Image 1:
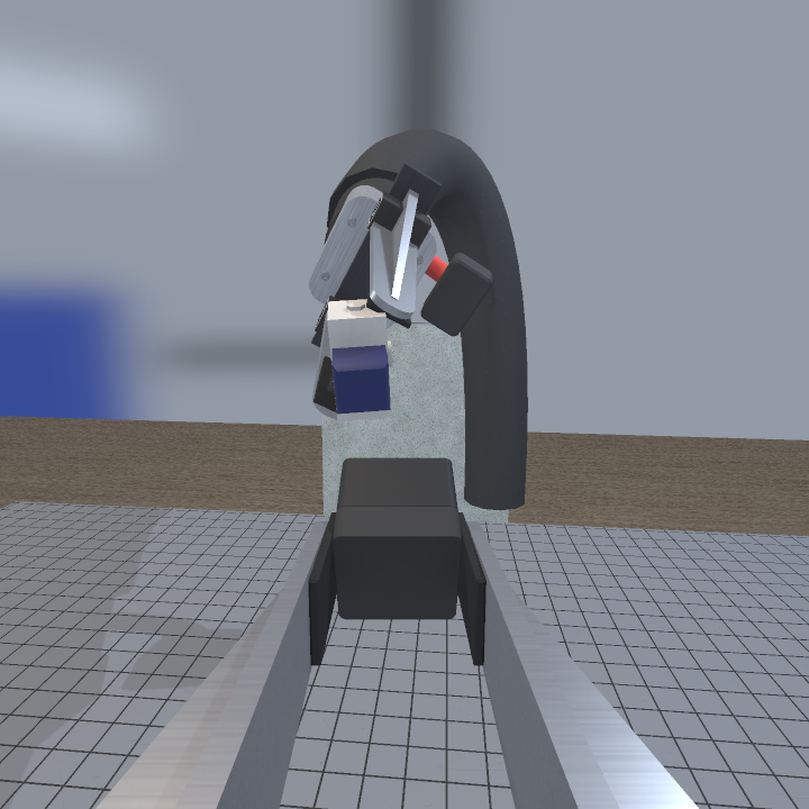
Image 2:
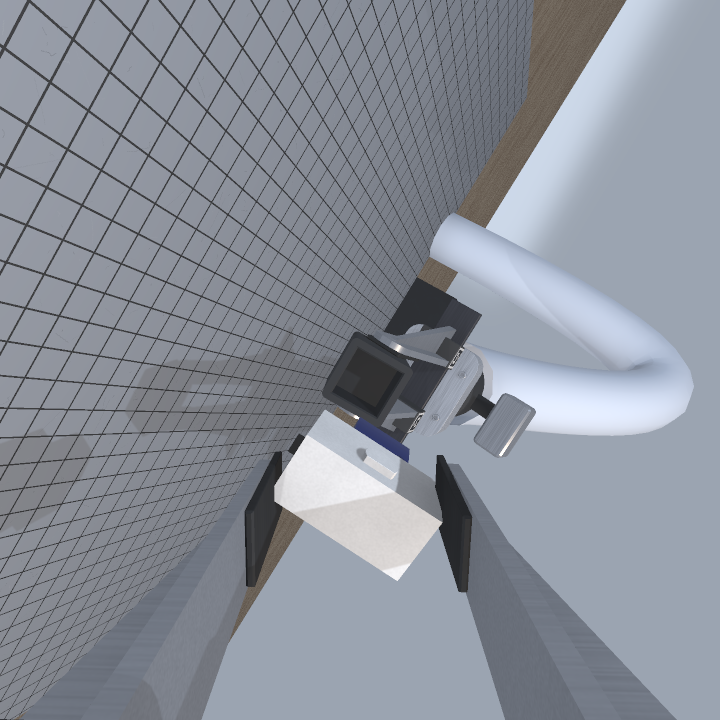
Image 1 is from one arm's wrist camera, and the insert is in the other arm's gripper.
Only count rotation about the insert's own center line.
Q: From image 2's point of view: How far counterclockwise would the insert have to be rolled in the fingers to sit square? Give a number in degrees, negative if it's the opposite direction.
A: 31
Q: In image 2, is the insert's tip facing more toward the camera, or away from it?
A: away
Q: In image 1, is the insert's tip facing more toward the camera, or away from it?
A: toward
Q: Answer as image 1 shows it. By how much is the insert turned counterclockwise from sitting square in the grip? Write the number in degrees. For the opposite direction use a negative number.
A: 31
